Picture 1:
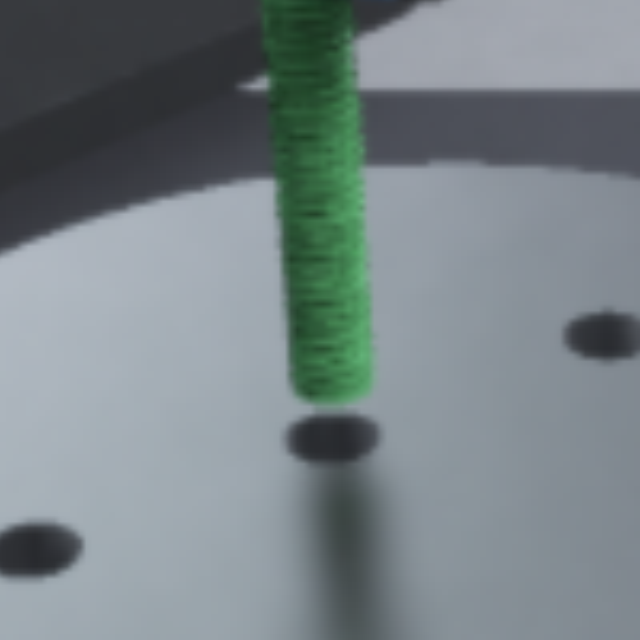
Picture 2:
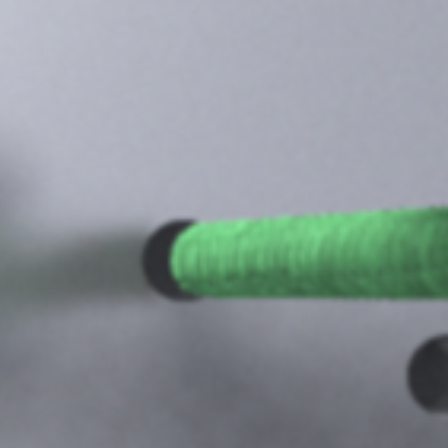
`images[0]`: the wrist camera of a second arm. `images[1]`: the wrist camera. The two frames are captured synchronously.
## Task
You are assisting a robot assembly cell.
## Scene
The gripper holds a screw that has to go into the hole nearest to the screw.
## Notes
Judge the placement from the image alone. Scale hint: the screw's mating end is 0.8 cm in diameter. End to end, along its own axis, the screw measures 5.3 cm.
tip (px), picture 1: (332, 385)
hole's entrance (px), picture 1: (332, 437)
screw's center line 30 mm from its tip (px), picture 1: (312, 88)
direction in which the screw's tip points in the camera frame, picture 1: [0.05, 0.80, 0.60]
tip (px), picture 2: (207, 260)
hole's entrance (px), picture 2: (183, 260)
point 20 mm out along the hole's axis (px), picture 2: (309, 255)
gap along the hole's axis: 5.2 mm
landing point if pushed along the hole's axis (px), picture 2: (177, 261)
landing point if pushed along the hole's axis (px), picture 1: (335, 434)
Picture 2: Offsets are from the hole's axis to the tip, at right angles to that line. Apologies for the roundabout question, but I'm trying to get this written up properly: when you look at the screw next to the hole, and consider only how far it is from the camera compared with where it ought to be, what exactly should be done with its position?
Move it farther from the camera
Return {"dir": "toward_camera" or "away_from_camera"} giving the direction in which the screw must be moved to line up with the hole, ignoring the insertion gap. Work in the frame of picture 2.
{"dir": "away_from_camera"}
